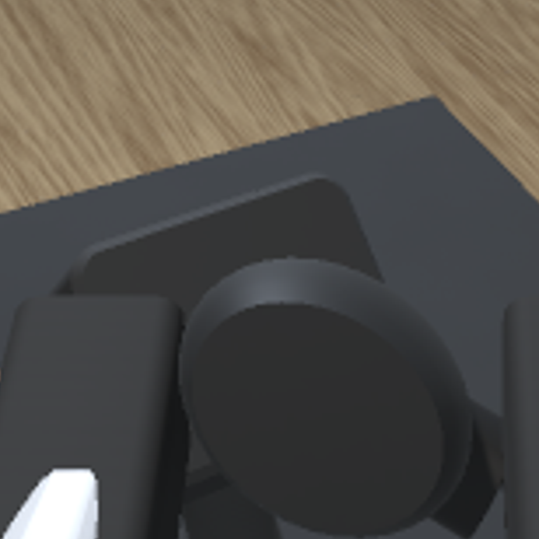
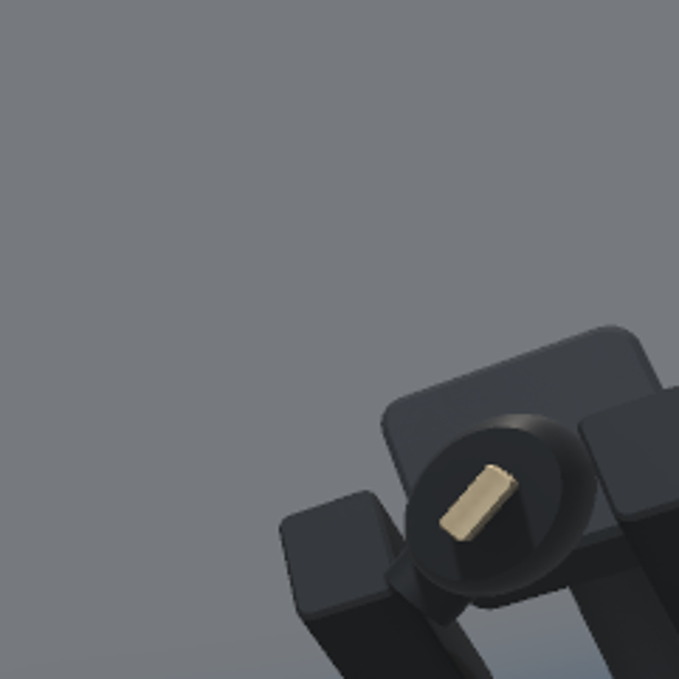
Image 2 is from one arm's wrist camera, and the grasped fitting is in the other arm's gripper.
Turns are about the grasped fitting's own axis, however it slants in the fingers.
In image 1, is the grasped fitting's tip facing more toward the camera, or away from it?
away

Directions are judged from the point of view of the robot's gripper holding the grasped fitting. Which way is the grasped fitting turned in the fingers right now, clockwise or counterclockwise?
clockwise

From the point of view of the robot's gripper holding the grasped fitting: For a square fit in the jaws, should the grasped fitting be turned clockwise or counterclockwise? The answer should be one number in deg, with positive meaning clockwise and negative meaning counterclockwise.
-30
